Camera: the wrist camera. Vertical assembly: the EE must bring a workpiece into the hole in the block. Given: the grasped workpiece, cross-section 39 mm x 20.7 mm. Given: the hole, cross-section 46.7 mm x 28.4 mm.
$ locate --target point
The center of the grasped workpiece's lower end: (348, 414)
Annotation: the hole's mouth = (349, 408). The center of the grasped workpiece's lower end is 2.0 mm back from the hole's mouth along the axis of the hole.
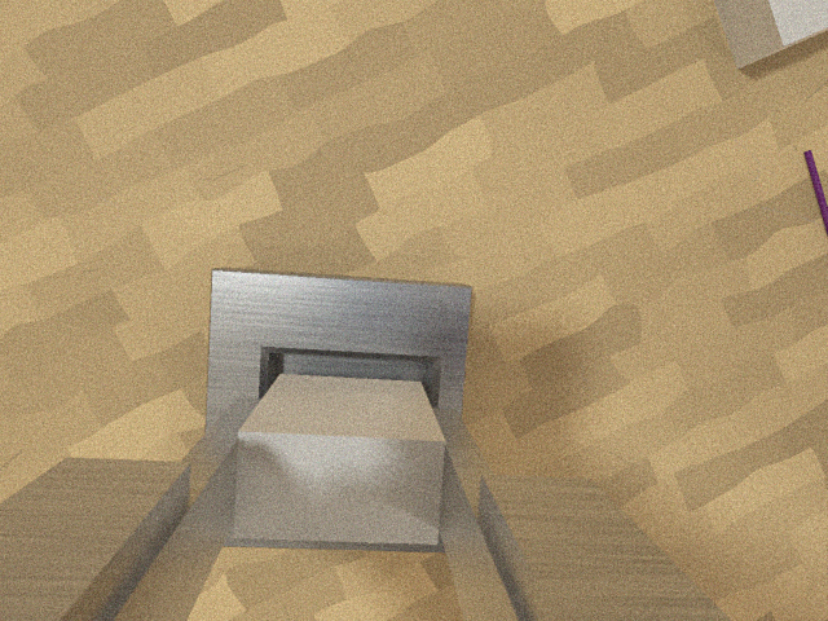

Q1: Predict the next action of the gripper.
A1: It's lined up and straight, so guide it straight in.

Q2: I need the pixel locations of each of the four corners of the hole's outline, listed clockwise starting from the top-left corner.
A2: (267, 353), (434, 363), (427, 460), (262, 453)

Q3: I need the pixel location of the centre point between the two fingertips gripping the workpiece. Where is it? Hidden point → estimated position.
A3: (345, 436)

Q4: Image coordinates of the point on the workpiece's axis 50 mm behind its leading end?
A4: (340, 482)

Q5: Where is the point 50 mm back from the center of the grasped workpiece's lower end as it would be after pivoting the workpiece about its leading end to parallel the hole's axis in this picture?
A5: (341, 482)

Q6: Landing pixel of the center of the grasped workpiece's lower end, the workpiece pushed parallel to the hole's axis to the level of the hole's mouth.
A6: (349, 412)
